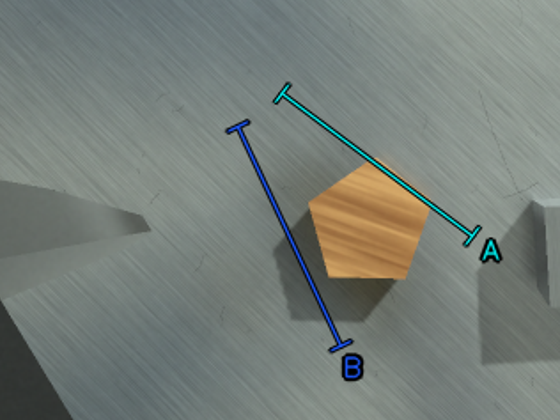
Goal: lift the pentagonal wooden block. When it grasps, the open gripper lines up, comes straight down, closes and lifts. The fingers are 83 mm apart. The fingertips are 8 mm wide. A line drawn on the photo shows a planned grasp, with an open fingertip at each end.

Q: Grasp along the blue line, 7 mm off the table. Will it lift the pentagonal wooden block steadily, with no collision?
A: No
